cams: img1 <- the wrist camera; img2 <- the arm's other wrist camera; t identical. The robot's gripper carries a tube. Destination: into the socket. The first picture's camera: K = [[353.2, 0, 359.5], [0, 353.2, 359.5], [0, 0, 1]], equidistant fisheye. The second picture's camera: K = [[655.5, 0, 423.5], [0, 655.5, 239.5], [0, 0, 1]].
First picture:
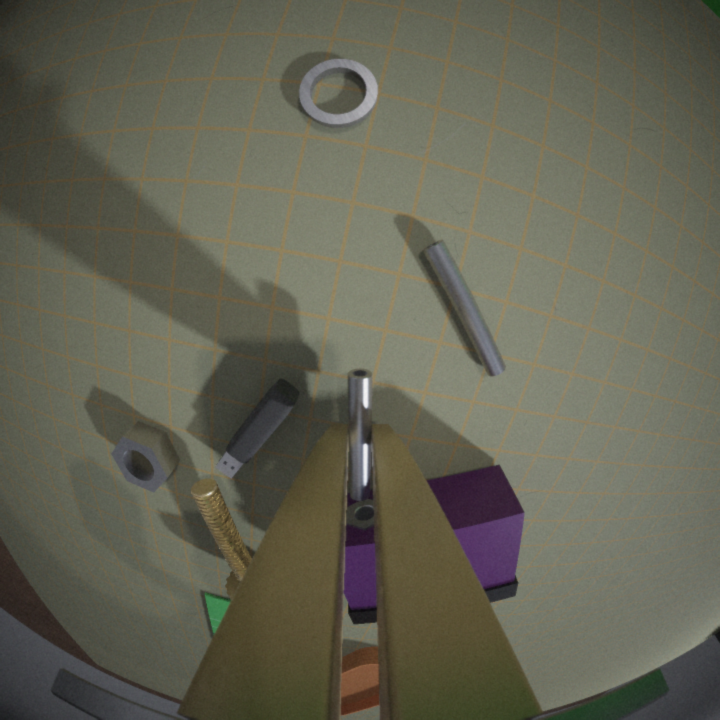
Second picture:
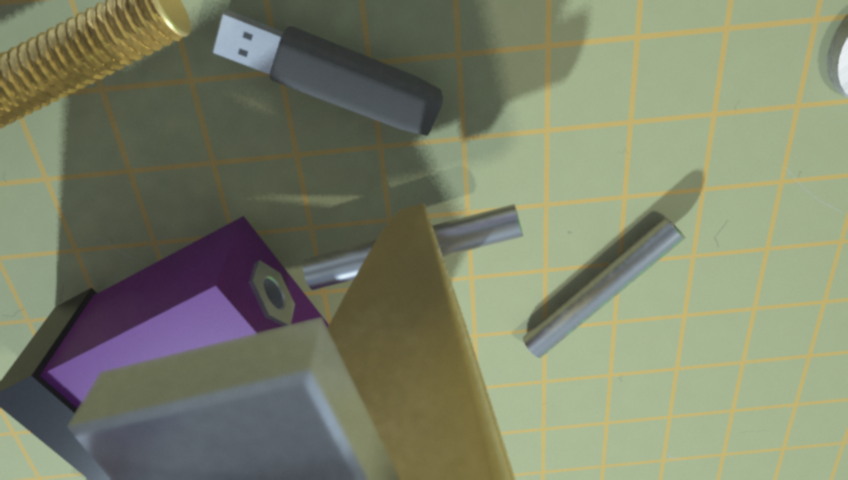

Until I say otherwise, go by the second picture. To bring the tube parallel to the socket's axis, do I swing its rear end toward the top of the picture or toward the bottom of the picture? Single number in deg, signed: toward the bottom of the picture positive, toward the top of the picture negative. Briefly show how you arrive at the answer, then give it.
Tip at (309, 274)
30 mm back along its center line: (434, 242)
If it were straight, that would be at (423, 217)
The difference has a component of 26.7 px toward the bottom of the picture
At about 4.49 px/mm, that's 26.7 / 4.49 = 5.9 mm
Its rear end leans asin(5.9 / 30) = 11° that way, so its tip points toward the top of the picture
So: -11
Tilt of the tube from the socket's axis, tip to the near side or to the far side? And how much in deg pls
near side, 2°
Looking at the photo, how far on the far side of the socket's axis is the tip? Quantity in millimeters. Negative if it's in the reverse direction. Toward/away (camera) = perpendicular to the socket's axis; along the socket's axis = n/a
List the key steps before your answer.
The second picture: tip at (309, 274), socket at (274, 292)
The first picture: tip at (360, 493), socket at (364, 512)
Let g be the gap along the axis, d the offset away from the second picture's camera, and s the offset downward in the second picture
s ≈ -0.3 mm
In the second picture it looks 8.9 mm out along the axis: 0.91 g + 0.42 d = 8.9
In the first picture it looks 0.1 mm across the axis (right is positive): 0.6 d + 0.8 s = 0.1
Solving: g = 9.5 mm, d = 0.6 mm
So: +0.6
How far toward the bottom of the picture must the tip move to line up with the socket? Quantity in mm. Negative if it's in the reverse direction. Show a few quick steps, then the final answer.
Tip at (309, 274), socket at (274, 292)
Gap along the axis ≈ 9.5 mm
Pushed straight in, it lands at (275, 291)
Its miss has a component of 1.2 px toward the top of the picture
Scale that way ≈ 4.28 px/mm
Offset = 1.2 / 4.28 = 0.3 mm
So: +0.3
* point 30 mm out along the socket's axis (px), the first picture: (348, 451)
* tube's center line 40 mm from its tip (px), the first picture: (360, 401)
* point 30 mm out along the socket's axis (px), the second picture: (386, 237)
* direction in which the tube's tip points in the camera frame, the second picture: [-0.96, 0.25, 0.15]
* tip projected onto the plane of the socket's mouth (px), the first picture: (364, 511)
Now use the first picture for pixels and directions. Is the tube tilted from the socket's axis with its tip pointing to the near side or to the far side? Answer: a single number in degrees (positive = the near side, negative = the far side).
-5
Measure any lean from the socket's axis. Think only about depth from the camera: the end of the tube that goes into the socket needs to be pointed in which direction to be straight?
Toward the camera
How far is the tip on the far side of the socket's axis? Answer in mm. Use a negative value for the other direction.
+0.6
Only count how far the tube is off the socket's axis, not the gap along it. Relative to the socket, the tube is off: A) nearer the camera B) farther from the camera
B
